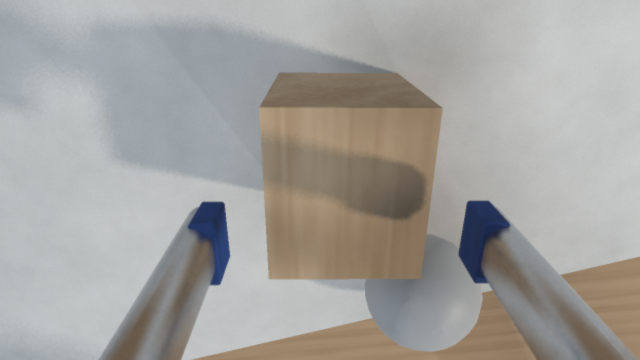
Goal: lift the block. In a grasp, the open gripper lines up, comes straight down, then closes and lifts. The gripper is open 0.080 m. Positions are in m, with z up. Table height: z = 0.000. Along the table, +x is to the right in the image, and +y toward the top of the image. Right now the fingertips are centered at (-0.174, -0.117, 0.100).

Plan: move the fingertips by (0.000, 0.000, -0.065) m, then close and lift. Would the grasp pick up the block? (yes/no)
yes

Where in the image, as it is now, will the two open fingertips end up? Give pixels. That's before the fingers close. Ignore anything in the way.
(254, 162) and (416, 162)

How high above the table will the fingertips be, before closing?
0.035 m
